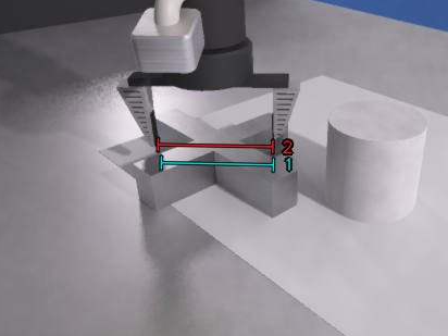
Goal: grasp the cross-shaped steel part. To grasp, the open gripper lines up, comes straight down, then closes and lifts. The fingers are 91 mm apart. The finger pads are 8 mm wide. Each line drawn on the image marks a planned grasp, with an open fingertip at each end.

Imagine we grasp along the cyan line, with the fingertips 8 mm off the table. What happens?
It's held firmly, and lifts cleanly.
